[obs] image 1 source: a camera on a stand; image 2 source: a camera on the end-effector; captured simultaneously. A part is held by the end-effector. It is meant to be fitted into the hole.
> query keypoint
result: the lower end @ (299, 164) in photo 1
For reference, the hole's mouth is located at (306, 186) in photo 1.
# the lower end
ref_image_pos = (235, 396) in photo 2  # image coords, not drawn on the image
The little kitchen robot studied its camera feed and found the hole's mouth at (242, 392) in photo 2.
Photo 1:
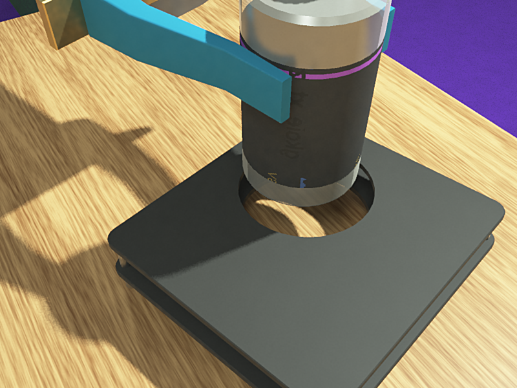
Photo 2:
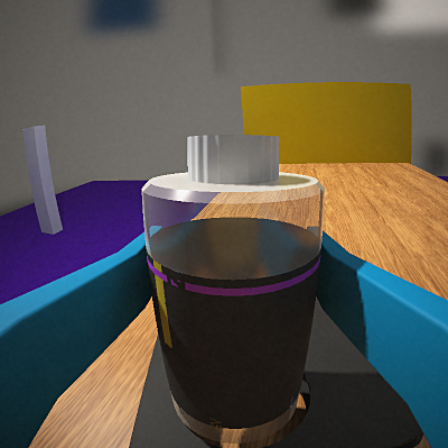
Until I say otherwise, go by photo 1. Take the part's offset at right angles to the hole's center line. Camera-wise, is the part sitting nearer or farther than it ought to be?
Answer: farther

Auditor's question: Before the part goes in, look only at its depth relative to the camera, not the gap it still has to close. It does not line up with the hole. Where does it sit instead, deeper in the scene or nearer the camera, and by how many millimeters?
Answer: Deeper in the scene, 6.6 mm

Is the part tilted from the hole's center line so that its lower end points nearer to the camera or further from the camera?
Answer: further

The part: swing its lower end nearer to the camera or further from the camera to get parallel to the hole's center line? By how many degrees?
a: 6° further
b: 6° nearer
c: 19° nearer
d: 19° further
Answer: b

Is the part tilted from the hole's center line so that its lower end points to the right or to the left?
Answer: left
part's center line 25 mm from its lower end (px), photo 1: (303, 124)
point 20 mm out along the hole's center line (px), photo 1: (307, 153)
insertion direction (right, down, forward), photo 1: [0.02, 0.73, 0.69]
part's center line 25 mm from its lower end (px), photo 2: (234, 358)
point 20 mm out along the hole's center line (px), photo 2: (240, 368)
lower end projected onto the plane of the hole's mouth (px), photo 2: (236, 404)
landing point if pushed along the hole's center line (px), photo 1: (299, 176)
